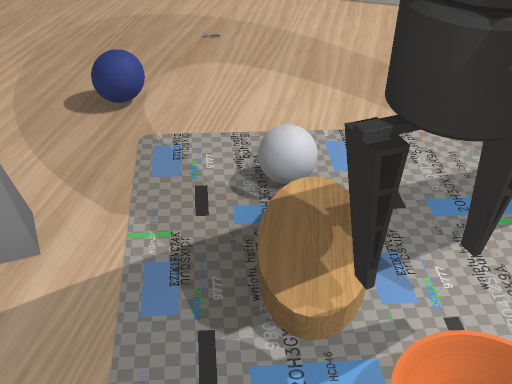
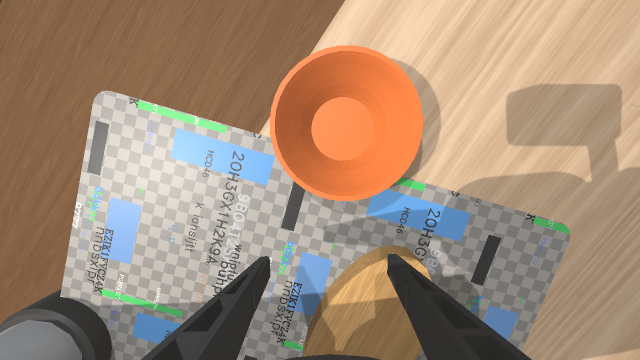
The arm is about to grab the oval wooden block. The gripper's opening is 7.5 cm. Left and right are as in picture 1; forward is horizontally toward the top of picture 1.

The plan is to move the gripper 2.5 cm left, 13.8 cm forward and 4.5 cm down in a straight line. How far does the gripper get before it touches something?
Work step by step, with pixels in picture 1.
Path of the gripper's tip: [419, 264] to [346, 194]
Height above the table: 5.6 cm to 1.0 cm
After 10.9 cm, a finger hits the oval wooden block at [315, 215].
Answer: About 10.9 cm
